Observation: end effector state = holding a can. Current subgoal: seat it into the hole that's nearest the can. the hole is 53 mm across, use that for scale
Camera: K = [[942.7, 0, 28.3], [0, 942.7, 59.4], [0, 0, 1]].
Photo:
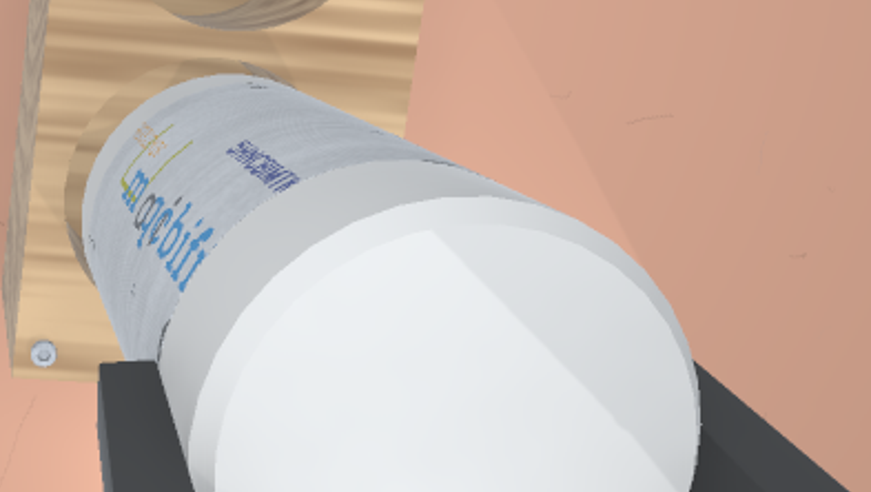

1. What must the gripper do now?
It's lined up and straight, so push it straight in.
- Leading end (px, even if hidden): x=222, y=214
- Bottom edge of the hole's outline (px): x=201, y=333
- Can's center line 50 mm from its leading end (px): x=334, y=333
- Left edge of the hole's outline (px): x=64, y=201
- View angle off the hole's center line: 21.5°
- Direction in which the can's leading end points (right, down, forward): [-0.08, -0.13, 0.99]
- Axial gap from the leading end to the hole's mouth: 10.1 mm
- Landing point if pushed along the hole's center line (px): x=207, y=198
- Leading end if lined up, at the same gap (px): x=220, y=214
